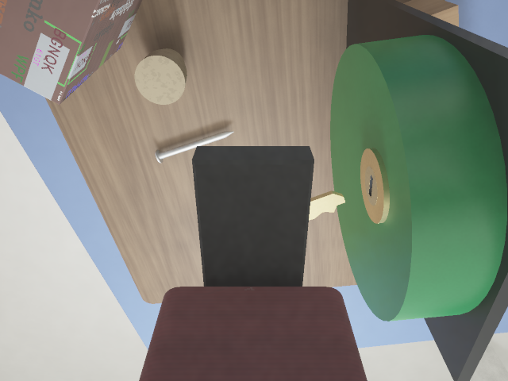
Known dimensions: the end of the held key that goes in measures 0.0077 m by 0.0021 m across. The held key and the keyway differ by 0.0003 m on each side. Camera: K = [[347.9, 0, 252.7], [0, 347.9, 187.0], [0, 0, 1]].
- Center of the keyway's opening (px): (370,186)
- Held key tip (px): (343,198)
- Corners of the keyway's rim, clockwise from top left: (370,173), (373,178), (371,197), (368,193)
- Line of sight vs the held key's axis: 85.2°
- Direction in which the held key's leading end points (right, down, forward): [0.93, -0.34, -0.15]
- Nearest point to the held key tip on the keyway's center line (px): (342,189)
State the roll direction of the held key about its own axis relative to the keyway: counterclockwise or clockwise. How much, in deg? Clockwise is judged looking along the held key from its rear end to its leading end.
Counterclockwise, 6.7°
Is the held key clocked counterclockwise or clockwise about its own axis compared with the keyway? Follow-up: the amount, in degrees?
Counterclockwise, 6.7°
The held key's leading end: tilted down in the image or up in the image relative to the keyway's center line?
Up
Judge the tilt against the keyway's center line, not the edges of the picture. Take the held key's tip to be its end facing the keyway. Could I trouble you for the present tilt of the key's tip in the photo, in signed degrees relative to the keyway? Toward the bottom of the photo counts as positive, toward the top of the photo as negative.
-13.4°
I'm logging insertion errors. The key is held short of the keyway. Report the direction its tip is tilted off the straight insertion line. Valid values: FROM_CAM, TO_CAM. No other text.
TO_CAM
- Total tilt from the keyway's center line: 14.8°
